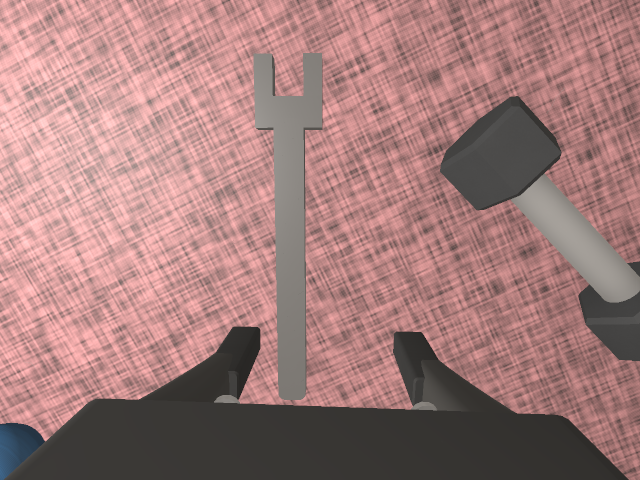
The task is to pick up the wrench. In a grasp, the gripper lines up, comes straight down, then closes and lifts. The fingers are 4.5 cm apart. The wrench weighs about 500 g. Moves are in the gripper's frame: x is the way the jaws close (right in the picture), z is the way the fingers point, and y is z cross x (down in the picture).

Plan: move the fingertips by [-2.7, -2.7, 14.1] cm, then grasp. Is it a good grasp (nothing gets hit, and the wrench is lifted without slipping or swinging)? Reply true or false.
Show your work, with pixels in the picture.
Open fingertips: [258, 218] and [322, 220]
Their height above the table: 0.7 cm
Way in: clear.
The fingers overlap it by 0.5 cm from their tips.
Width at the pads: 1.9 cm
Once gripped, the pads press on it head-on.
Weight: about 500 g
Center of mass: [290, 221], 0.2 cm horizontally from the middle of where it's gripped
The pads can hold that.
Answer: true

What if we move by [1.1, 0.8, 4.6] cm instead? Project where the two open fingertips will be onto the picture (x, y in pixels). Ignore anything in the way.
[302, 314] and [400, 317]

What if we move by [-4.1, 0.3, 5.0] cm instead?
[193, 298] and [288, 300]

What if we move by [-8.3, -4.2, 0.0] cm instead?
[8, 208] and [143, 211]

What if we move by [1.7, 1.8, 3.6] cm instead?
[313, 344] and [416, 348]

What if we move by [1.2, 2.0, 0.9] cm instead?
[298, 379] and [420, 383]

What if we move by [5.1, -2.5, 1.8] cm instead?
[405, 260] and [527, 263]

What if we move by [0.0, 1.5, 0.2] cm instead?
[261, 375] and [390, 380]
